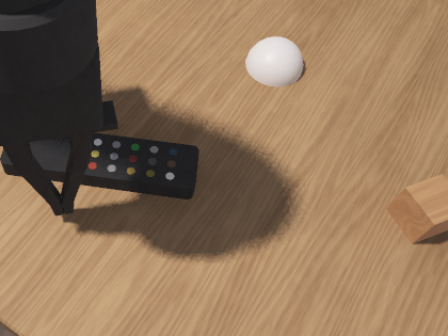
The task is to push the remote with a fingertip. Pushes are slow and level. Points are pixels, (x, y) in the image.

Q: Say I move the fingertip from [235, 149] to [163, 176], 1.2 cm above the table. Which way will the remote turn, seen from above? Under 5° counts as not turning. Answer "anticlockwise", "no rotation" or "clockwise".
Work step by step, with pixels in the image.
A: In the image, it goes mostly left.
The center of mass is at [100, 160].
The push's line passes below the center of mass.
Pushing left, below the center of mass, turns it clockwise.
Answer: clockwise
